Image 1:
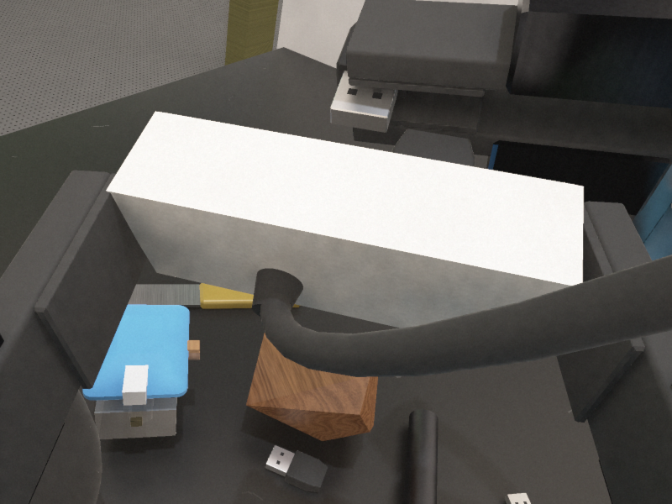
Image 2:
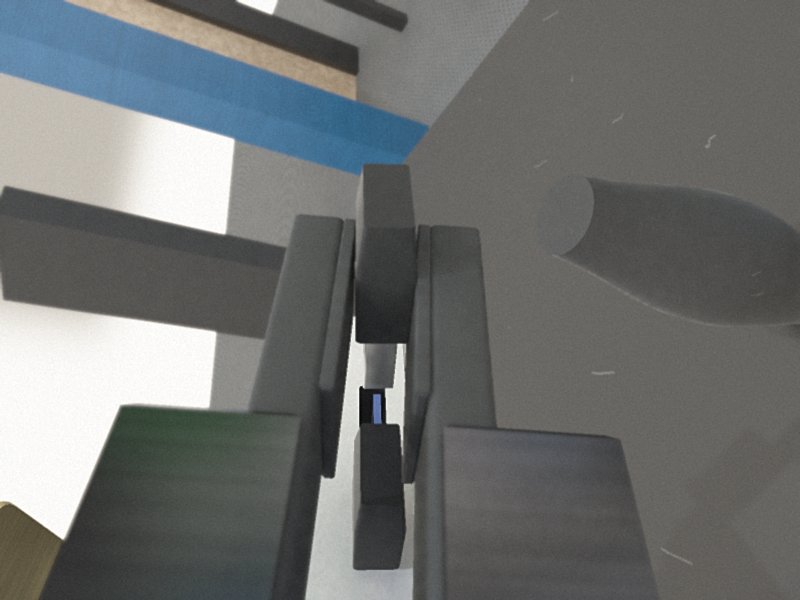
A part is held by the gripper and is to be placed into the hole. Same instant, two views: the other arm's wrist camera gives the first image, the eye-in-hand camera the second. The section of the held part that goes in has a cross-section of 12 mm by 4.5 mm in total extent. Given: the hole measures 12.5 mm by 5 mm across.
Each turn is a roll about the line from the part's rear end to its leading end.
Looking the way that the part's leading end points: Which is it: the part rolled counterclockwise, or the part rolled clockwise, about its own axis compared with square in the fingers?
counterclockwise
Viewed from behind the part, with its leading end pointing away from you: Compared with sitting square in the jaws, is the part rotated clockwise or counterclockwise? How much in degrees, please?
counterclockwise, 5°
